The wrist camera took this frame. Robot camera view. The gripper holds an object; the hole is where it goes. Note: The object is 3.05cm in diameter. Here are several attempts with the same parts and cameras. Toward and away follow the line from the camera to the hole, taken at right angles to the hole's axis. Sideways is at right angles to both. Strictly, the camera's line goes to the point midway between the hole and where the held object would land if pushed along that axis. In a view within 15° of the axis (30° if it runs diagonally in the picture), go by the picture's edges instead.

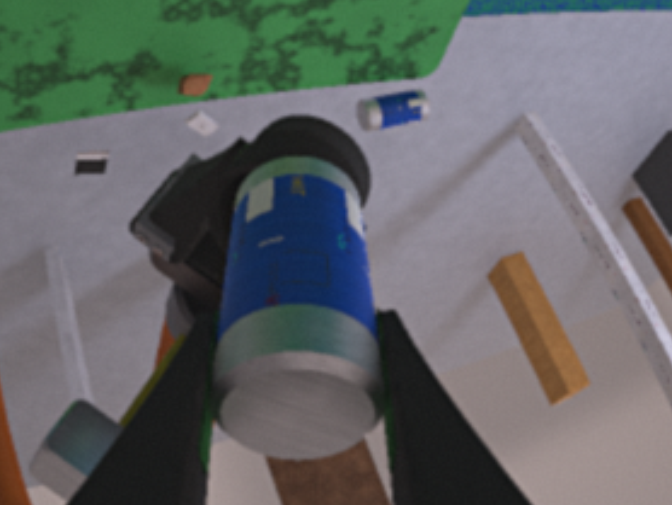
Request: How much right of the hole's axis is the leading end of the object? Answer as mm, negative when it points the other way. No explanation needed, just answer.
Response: +2.6
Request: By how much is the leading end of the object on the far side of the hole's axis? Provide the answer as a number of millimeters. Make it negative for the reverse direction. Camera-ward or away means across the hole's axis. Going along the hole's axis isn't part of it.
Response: -17.8
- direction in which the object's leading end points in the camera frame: [-0.01, -0.60, 0.80]

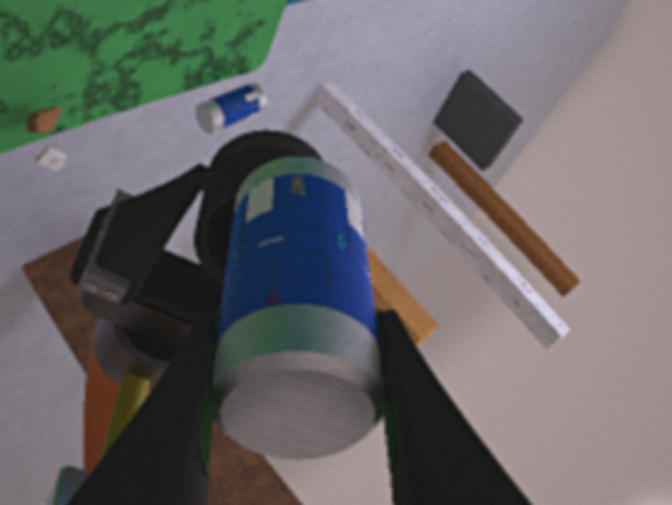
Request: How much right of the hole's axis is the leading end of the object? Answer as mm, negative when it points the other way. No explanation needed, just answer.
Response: +8.6
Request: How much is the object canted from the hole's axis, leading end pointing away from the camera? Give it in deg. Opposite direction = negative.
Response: 0
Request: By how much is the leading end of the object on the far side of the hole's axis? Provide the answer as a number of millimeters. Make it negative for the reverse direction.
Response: -21.3
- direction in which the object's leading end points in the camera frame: [-0.01, -0.60, 0.80]

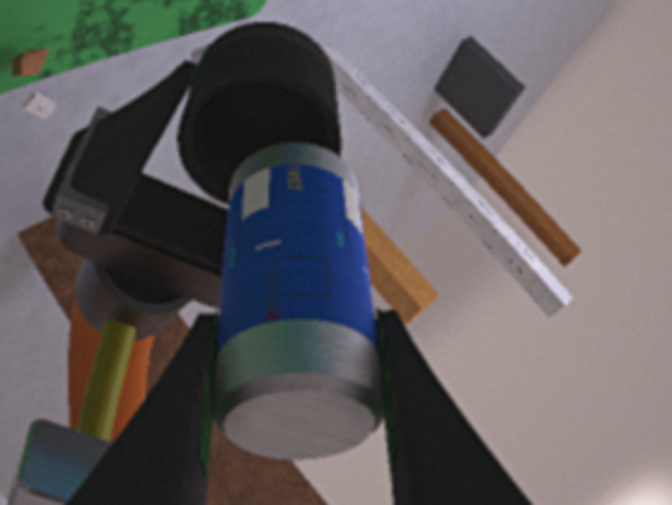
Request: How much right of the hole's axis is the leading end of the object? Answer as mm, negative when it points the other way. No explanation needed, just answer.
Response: +8.8
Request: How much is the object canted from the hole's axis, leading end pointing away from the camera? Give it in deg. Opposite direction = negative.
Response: -5
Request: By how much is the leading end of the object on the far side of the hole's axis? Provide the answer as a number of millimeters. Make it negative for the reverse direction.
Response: +9.0
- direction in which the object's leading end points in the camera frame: [-0.03, -0.70, 0.71]

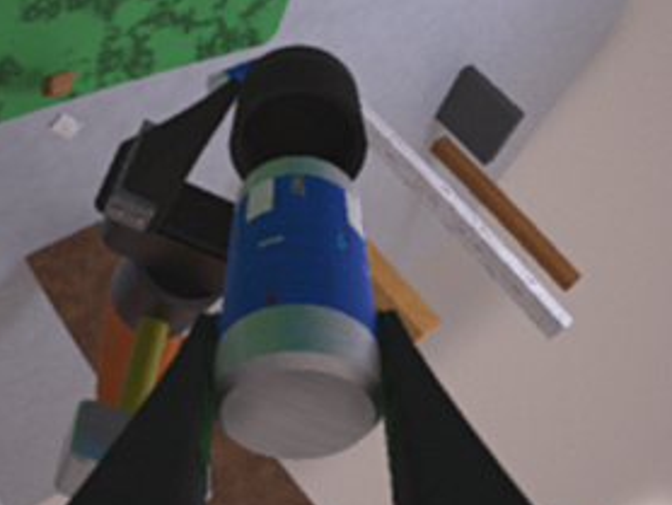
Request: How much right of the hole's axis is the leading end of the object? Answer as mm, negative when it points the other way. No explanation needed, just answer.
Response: 0.0
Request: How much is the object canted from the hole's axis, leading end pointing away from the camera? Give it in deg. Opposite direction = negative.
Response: 0
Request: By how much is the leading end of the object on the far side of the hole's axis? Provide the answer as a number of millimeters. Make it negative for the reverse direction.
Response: 0.0
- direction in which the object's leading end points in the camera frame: [-0.01, -0.60, 0.80]
